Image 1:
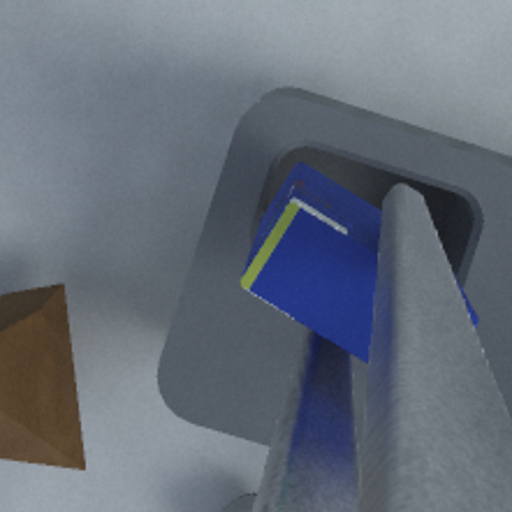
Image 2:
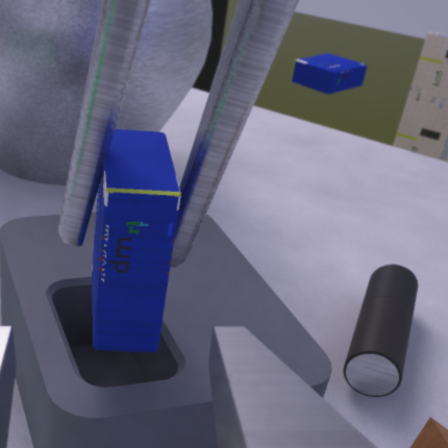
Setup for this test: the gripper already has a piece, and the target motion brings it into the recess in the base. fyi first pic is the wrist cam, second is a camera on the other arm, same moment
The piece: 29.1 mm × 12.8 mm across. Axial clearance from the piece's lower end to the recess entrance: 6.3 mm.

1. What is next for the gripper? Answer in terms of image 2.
Twist the piece 14° counterclockwise, as seen from its tail end. Then slide it straight in.
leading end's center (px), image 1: (351, 235)
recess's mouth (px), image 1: (367, 226)
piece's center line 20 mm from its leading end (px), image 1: (355, 270)
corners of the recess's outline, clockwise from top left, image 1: (286, 140), (483, 202), (447, 312), (250, 251)
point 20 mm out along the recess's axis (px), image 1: (376, 257)
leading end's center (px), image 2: (122, 308)
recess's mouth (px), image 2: (111, 324)
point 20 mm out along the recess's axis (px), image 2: (118, 244)
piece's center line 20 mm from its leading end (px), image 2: (131, 224)
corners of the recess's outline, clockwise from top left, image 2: (47, 283), (131, 275), (186, 372), (86, 385)
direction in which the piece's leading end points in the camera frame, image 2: [-0.08, 0.82, 0.57]
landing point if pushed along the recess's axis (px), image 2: (120, 332)
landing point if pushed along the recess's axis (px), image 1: (349, 227)
